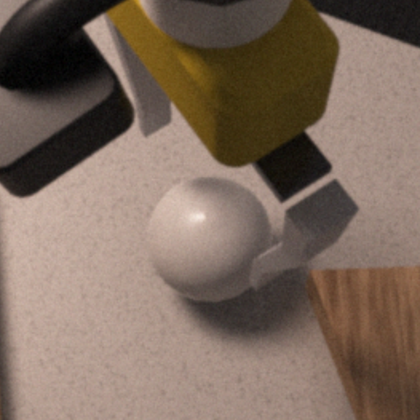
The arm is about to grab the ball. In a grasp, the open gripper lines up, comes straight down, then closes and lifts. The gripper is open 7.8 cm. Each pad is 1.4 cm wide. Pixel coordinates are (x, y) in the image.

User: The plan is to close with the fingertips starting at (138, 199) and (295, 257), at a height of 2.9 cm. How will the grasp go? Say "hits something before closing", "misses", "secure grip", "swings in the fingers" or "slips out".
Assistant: secure grip
